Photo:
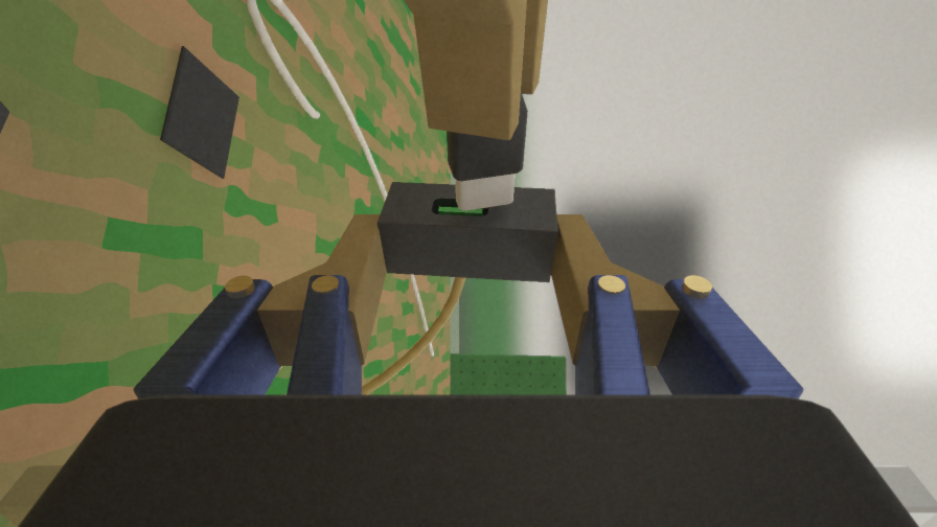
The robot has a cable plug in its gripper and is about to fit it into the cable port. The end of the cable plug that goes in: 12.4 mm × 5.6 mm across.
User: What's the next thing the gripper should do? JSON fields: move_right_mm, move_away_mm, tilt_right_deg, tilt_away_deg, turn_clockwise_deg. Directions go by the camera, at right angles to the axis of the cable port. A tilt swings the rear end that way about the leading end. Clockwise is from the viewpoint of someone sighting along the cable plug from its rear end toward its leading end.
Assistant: {"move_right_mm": -5.4, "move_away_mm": 0.4, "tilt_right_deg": 0, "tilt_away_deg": 0, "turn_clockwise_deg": 18}

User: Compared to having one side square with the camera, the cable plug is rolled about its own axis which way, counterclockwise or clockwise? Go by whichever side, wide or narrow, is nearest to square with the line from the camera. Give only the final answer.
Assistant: counterclockwise

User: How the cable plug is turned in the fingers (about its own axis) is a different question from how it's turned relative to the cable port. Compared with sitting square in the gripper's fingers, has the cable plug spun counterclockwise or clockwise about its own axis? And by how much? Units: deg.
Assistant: counterclockwise, 31°

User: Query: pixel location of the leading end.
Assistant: (484, 200)

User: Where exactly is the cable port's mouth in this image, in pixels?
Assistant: (460, 207)

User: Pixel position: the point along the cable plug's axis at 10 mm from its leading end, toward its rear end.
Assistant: (485, 161)

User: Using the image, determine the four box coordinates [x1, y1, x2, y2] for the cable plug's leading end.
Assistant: [454, 189, 514, 212]

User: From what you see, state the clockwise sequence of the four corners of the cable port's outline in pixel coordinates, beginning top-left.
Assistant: (434, 197), (489, 200), (487, 216), (430, 214)

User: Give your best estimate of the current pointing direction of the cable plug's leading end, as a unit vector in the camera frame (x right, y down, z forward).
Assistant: [0.01, 0.71, 0.71]

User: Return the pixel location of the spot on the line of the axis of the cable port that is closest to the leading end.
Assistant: (460, 199)

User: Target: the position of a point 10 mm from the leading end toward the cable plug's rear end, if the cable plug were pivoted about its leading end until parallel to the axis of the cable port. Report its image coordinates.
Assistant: (485, 161)

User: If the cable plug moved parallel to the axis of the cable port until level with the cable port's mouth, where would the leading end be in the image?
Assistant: (484, 208)
